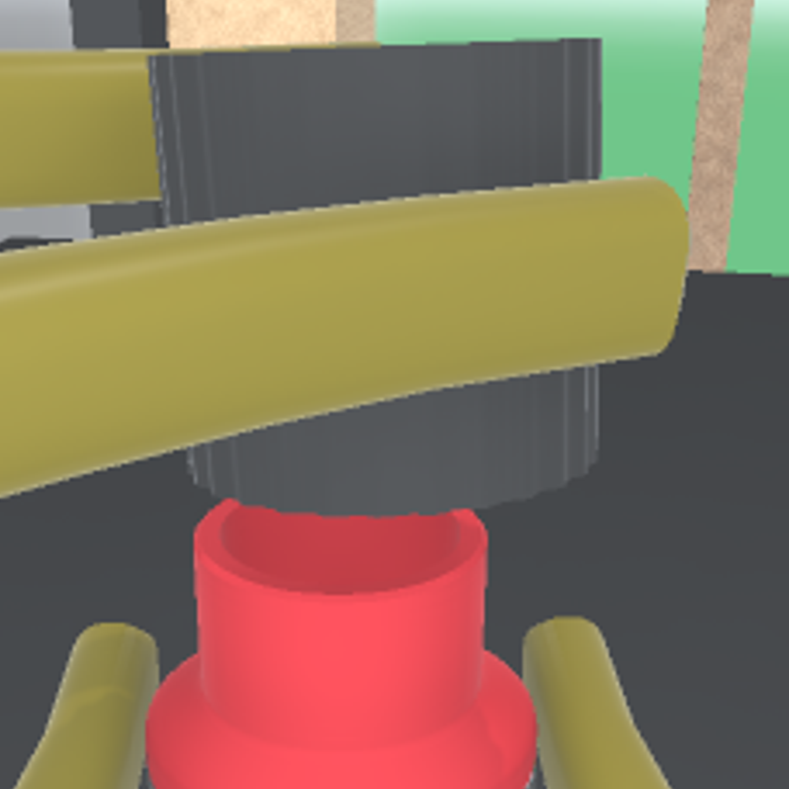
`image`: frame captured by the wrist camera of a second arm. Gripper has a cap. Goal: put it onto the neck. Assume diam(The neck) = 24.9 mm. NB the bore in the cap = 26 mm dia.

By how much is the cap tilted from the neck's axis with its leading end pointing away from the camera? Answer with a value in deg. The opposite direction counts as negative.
-6
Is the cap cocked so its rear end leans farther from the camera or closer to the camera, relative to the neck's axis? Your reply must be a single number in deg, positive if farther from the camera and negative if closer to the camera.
6
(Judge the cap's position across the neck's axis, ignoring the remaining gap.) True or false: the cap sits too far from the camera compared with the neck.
False
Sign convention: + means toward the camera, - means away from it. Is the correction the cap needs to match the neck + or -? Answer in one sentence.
The correction is -.
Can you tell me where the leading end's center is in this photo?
(393, 454)
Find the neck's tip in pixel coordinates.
(340, 529)
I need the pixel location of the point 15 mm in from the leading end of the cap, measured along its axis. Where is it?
(384, 250)
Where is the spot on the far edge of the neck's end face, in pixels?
(342, 474)
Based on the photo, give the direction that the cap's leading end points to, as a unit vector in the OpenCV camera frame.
[0.04, 0.93, 0.37]
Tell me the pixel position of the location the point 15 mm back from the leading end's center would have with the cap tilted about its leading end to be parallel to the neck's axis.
(395, 255)
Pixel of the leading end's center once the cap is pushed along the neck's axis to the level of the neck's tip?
(392, 580)
